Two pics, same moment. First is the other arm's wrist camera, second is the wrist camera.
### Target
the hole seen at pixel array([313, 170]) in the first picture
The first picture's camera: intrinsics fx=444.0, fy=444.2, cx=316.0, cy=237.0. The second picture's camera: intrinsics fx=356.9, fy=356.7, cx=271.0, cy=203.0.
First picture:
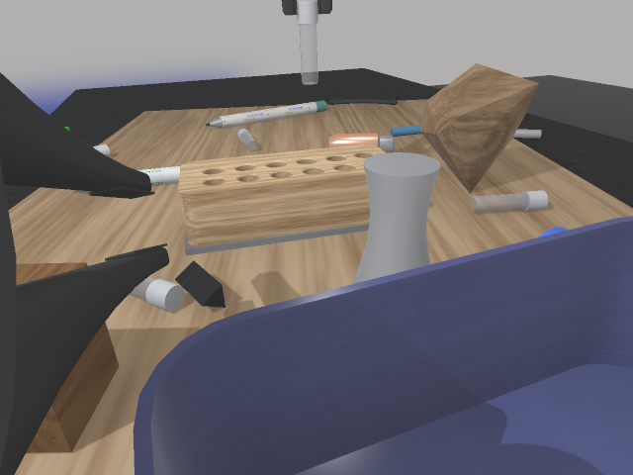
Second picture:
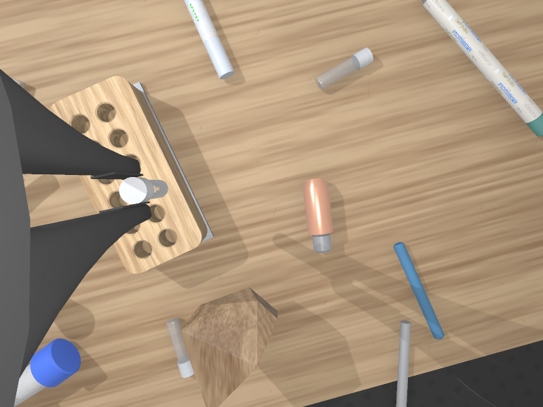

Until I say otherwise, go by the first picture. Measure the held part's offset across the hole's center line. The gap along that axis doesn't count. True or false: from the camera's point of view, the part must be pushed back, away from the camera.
False
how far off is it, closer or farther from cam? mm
farther, 37 mm
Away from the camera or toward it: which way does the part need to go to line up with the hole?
toward
